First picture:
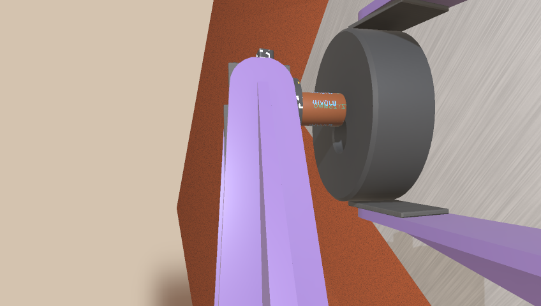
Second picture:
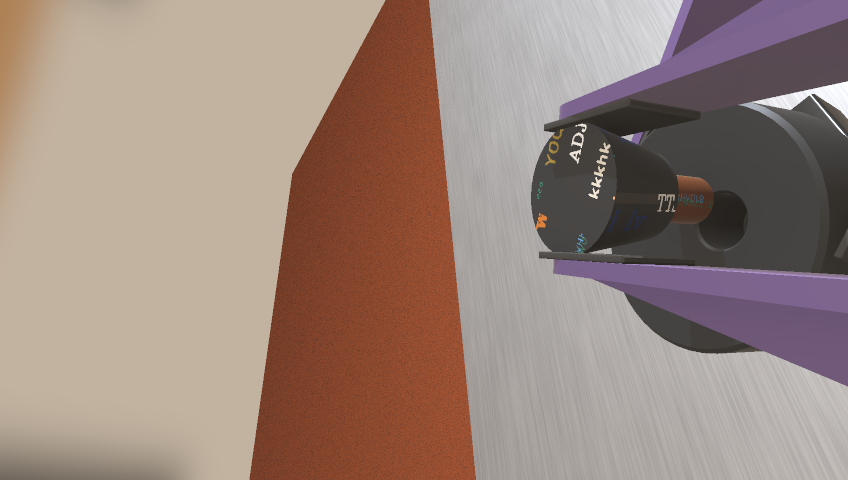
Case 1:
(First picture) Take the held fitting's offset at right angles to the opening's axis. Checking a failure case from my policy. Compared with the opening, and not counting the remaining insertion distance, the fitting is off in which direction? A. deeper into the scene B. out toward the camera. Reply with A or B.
B
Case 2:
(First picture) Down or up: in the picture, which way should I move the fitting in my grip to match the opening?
down
